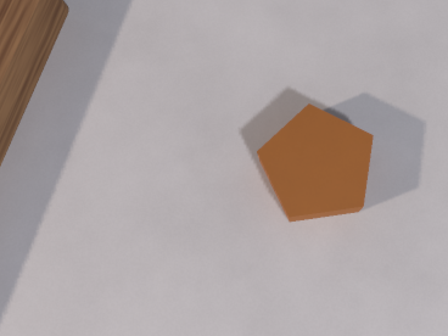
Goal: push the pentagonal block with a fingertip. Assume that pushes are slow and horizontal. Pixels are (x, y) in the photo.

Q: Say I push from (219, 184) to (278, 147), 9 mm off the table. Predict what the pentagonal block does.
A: It slides, and turns clockwise by about 25° (seen from above).

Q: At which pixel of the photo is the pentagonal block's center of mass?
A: (317, 166)
